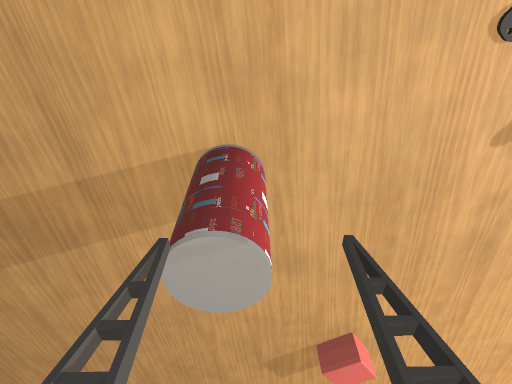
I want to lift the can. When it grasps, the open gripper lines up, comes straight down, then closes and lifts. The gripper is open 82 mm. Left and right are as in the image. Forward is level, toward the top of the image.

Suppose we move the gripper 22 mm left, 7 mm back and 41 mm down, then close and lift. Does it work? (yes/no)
no

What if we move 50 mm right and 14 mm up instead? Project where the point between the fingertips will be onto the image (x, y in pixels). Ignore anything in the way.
[372, 262]

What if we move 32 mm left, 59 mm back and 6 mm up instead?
[200, 328]

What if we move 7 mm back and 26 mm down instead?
[255, 219]

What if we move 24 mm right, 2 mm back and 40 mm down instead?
[295, 197]
